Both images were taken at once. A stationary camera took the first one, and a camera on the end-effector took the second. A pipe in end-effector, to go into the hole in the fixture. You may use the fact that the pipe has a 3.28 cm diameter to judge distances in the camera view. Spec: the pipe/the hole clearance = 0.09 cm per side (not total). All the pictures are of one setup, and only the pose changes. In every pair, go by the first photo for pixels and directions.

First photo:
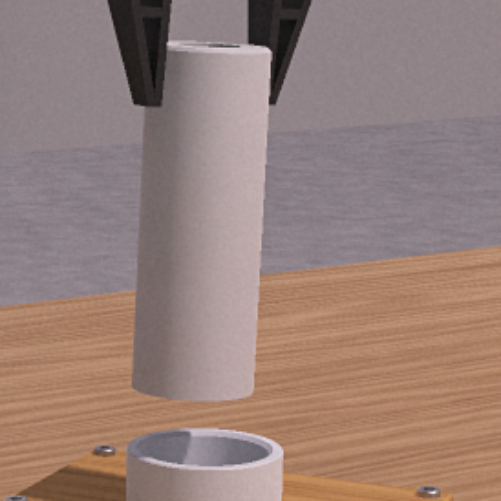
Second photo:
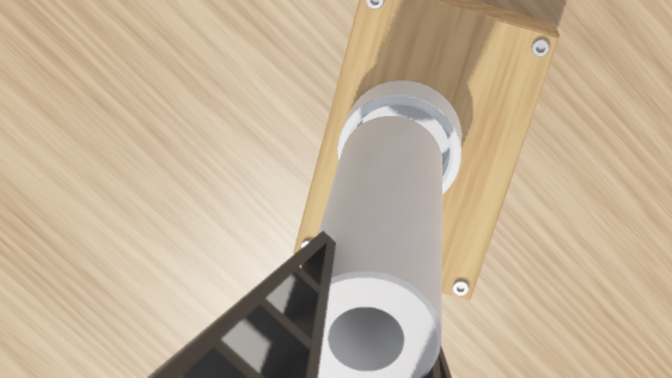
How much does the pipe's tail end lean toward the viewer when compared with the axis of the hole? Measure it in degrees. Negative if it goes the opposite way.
-2
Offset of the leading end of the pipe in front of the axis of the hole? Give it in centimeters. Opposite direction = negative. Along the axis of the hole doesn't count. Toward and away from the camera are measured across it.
0.07
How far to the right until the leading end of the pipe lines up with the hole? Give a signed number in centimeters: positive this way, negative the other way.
0.36
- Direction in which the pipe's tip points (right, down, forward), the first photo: [-0.04, 0.99, 0.15]
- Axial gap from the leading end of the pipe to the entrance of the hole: 1.66 cm

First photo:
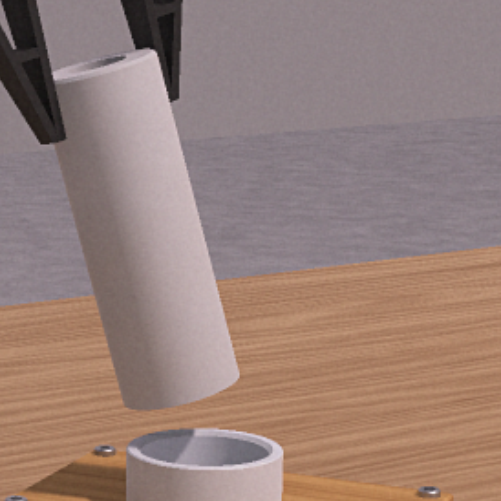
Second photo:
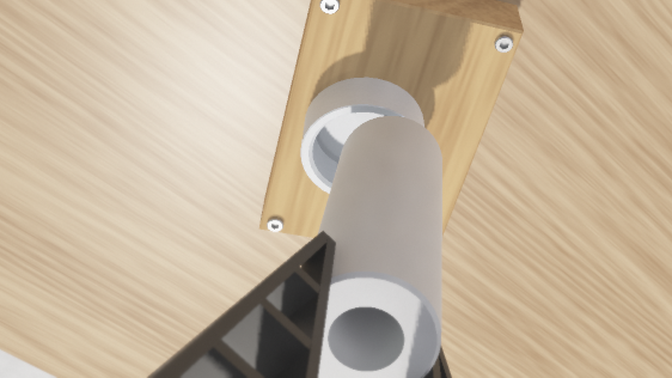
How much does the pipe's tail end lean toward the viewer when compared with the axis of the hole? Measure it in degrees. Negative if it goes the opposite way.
2
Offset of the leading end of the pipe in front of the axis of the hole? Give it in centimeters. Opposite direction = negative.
-1.03
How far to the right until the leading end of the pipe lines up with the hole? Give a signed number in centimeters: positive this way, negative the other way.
0.66
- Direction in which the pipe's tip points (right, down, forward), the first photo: [0.25, 0.95, 0.20]
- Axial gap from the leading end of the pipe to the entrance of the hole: 1.38 cm

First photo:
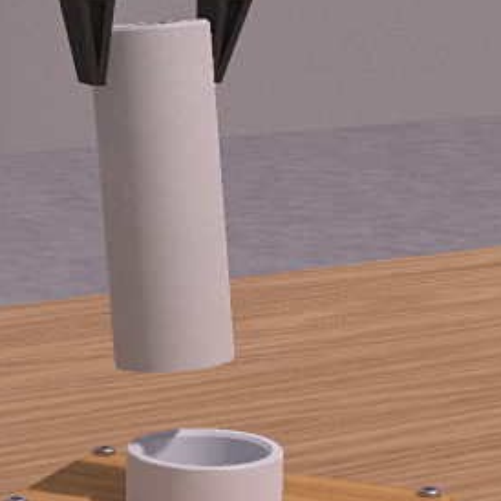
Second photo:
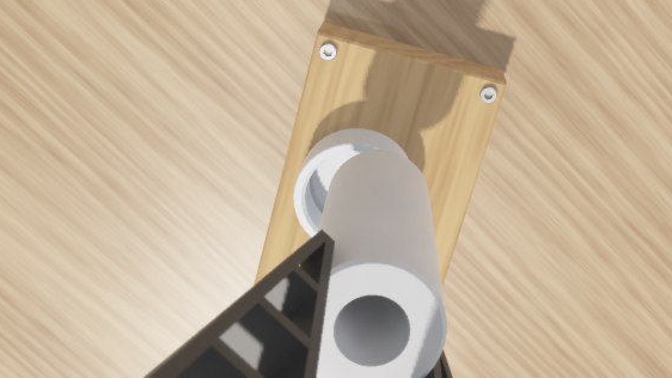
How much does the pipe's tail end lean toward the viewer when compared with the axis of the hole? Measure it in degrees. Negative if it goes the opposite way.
-3
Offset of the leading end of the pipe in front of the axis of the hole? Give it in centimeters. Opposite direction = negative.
-1.08
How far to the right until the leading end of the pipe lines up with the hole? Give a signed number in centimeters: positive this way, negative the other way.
0.87
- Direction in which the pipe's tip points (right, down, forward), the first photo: [0.08, 0.99, 0.13]
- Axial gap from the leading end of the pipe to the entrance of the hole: 2.14 cm

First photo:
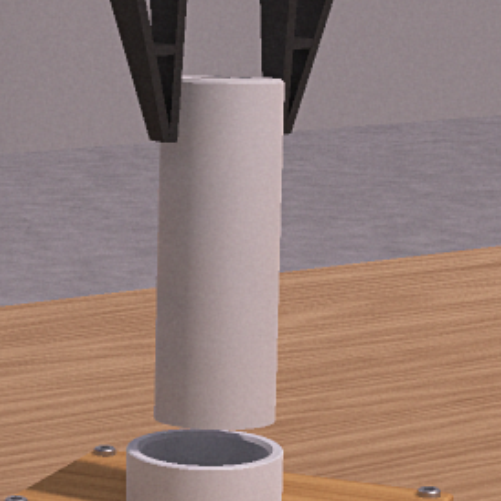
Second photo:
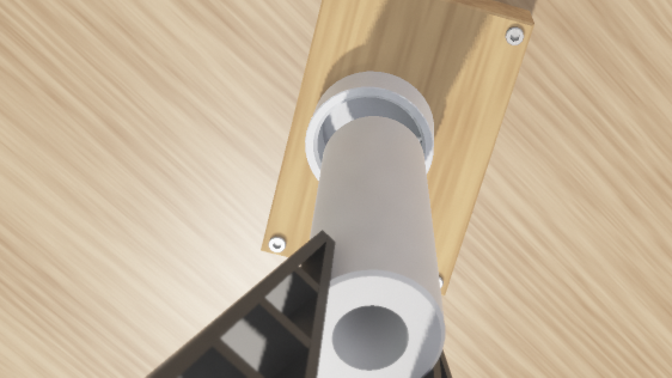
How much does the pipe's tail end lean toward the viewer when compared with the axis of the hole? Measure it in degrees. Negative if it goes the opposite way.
-4
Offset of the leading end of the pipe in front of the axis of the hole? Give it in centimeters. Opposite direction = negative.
-0.17
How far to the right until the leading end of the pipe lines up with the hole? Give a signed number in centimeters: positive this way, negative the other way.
-0.24
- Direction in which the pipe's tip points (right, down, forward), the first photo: [-0.02, 0.99, 0.11]
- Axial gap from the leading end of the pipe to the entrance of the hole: 0.76 cm

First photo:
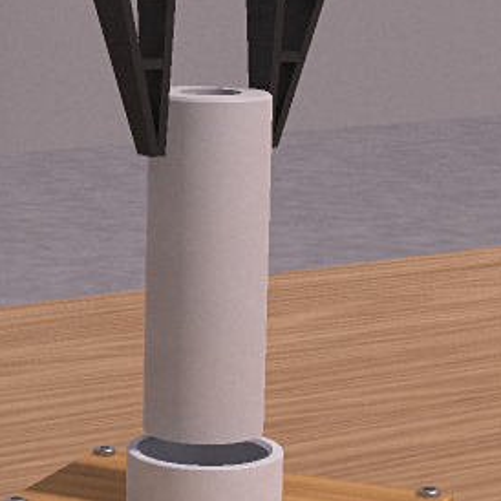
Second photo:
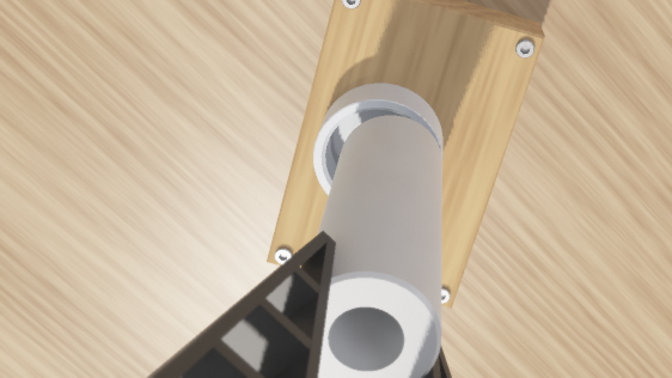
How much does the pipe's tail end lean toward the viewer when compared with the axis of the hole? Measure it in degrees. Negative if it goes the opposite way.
0
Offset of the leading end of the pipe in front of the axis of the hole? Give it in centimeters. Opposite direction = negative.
-0.47
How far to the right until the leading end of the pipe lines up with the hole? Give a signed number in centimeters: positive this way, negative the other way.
0.06
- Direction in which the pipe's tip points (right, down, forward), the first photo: [-0.01, 0.98, 0.18]
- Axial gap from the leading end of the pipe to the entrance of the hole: 0.40 cm

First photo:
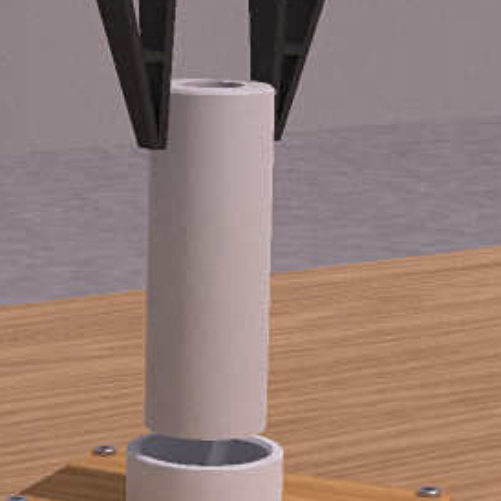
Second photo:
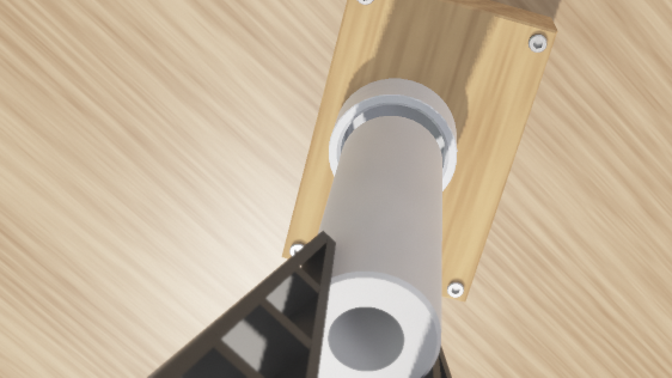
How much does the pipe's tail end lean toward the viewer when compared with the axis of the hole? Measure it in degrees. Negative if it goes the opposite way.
0
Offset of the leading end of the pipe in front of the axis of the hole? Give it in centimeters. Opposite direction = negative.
0.00
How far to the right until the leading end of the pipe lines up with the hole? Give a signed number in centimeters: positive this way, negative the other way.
0.00
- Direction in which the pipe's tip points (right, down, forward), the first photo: [-0.01, 0.98, 0.18]
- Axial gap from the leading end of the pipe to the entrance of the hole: 0.64 cm
